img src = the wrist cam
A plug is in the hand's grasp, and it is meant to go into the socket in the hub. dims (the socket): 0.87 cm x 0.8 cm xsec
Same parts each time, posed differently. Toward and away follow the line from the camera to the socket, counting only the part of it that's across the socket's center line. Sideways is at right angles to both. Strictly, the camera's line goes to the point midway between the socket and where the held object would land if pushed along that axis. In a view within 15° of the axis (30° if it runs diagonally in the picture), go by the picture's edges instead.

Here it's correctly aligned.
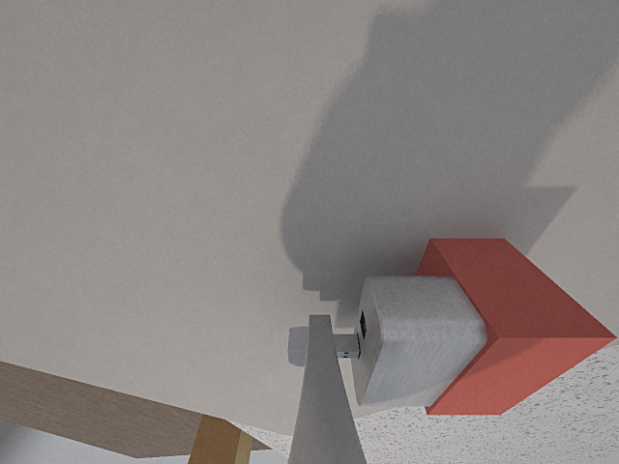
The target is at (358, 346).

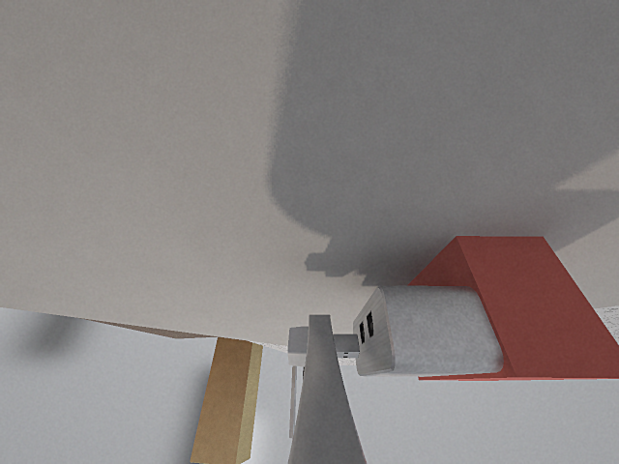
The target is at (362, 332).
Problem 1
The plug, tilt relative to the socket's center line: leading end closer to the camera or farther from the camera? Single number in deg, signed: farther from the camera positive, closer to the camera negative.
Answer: 0.0
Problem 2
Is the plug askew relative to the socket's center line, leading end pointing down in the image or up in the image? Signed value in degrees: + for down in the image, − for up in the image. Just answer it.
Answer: 0.0
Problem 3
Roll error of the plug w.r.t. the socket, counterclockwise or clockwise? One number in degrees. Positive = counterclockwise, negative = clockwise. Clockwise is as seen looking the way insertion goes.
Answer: 19.6
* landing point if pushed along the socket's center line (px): (363, 346)

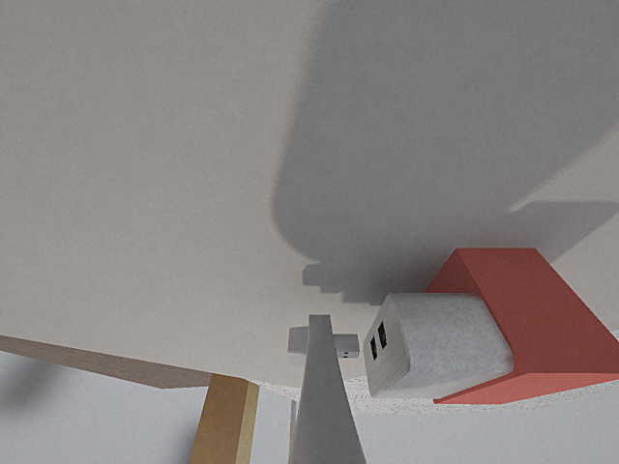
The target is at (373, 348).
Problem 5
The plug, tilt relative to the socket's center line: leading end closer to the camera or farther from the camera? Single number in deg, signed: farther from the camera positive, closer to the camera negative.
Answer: 0.0
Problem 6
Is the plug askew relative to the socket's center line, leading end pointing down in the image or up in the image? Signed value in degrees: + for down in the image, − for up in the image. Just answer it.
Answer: 0.0
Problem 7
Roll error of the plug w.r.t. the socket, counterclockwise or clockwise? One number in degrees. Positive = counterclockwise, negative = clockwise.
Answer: 10.3
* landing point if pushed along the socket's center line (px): (375, 346)

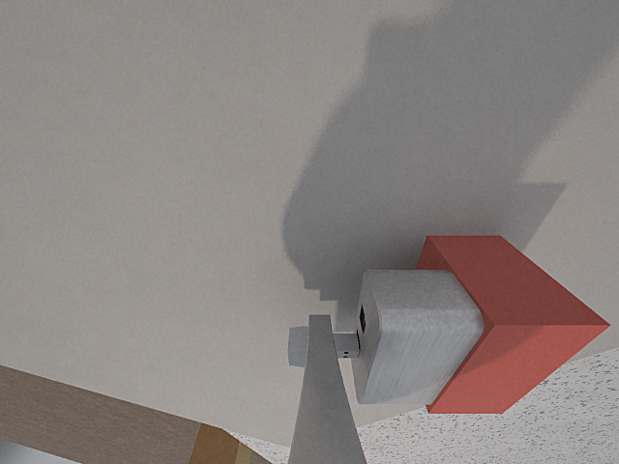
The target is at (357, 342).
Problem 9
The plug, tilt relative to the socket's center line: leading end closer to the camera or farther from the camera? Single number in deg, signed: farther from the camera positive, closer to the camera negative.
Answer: 0.0
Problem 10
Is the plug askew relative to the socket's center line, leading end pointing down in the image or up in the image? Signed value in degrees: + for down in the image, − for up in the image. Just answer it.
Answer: 0.0
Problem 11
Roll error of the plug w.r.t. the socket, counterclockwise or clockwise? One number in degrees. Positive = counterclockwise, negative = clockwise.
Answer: -0.9
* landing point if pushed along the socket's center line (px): (358, 346)

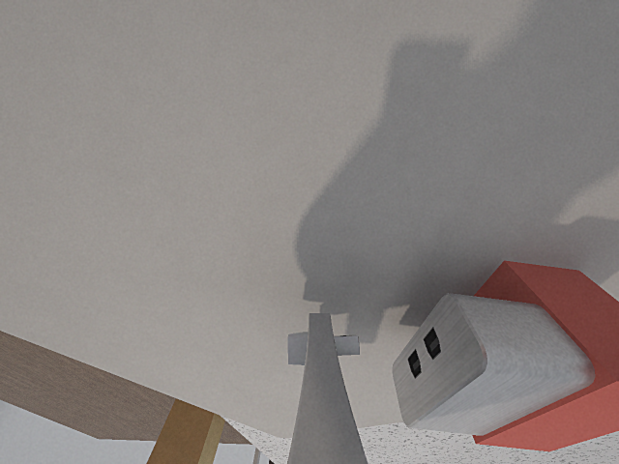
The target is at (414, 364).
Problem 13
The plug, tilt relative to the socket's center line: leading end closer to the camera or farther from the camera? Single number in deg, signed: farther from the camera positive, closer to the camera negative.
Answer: -7.5
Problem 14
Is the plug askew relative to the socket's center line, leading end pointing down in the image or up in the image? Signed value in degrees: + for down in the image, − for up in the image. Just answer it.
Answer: -8.6
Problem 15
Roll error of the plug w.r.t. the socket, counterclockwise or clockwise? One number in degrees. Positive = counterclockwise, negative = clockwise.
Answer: -31.6
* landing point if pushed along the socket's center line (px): (408, 350)

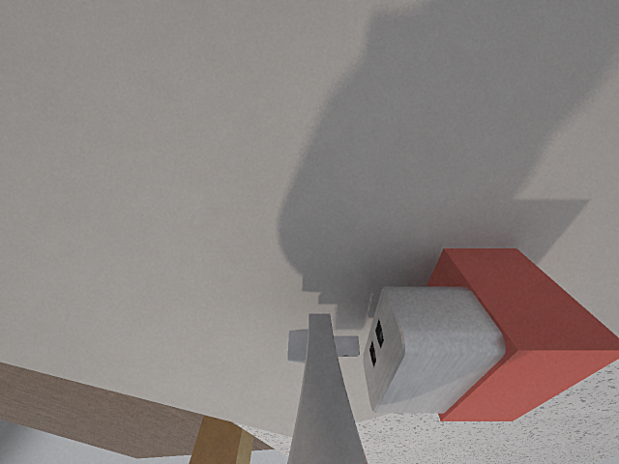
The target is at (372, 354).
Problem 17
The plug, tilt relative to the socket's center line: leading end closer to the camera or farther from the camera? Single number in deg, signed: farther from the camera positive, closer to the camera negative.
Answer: 0.0
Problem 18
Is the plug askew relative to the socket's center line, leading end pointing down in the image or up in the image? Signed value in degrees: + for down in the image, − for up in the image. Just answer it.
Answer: 0.0
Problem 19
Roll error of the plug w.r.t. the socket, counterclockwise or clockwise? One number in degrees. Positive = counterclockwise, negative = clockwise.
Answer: -18.8
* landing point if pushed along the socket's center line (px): (374, 346)

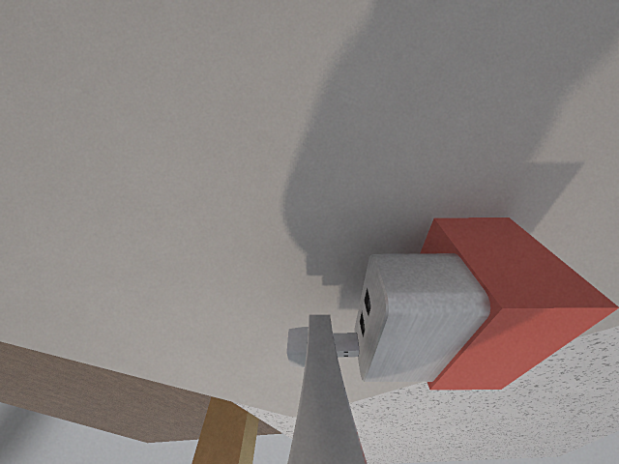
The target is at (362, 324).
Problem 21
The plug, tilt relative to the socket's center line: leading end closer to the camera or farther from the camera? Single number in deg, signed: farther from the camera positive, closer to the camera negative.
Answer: -2.8
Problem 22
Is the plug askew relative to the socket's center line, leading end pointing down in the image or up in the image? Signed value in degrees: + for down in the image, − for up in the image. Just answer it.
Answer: -1.4
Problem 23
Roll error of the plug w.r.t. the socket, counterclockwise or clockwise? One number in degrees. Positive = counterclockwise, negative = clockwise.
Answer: 2.0
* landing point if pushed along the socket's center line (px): (363, 345)

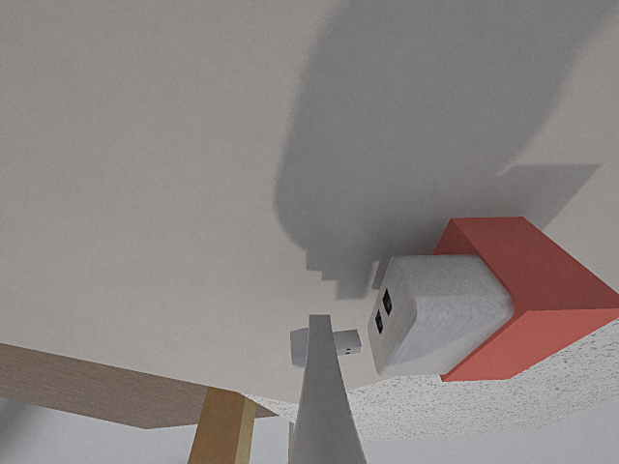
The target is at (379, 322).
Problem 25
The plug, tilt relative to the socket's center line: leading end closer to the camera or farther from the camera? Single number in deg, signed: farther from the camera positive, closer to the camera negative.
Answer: 2.4
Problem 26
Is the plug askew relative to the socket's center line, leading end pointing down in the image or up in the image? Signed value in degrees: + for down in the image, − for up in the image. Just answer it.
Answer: -4.8
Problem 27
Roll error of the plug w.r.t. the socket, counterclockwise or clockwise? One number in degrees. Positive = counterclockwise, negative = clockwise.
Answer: 4.8
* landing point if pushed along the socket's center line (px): (381, 340)
